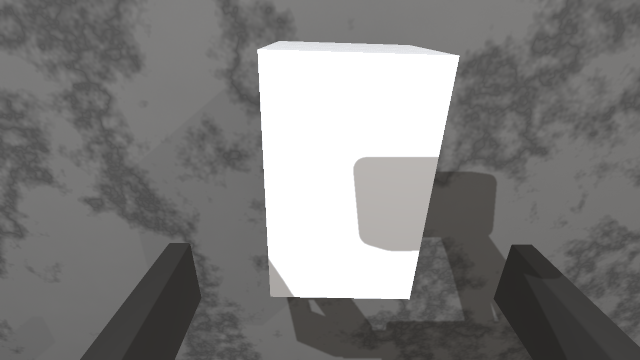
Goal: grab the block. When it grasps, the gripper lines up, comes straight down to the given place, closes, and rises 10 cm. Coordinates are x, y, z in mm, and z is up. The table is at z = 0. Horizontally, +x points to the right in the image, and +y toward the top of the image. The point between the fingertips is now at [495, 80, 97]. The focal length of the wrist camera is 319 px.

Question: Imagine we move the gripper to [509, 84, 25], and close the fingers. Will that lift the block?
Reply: Yes.

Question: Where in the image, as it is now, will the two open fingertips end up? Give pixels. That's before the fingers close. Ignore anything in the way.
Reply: [271, 167] and [458, 168]

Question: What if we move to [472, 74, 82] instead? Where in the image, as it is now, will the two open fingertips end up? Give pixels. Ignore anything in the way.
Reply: [148, 258] and [412, 259]

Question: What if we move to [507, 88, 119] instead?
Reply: [209, 315] and [611, 316]

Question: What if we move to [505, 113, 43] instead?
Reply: [251, 121] and [477, 122]
